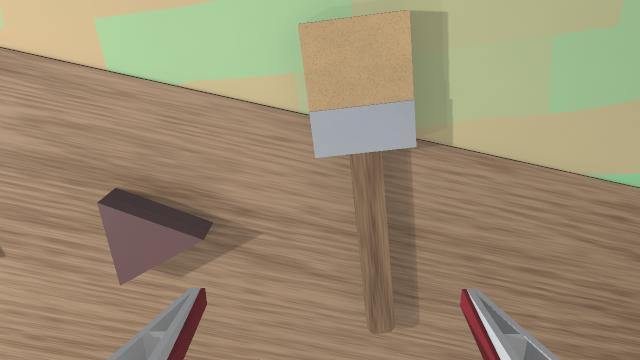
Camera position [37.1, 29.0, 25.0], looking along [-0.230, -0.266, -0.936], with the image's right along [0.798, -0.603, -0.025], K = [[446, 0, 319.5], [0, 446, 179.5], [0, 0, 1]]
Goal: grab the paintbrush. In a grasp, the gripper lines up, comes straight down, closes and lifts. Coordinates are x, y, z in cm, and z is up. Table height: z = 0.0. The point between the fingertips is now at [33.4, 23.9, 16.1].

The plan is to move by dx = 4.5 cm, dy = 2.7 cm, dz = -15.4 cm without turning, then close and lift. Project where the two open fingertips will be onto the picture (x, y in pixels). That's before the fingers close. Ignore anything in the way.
[312, 42] and [428, 40]

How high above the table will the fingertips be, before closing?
0.7 cm

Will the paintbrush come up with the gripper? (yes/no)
no
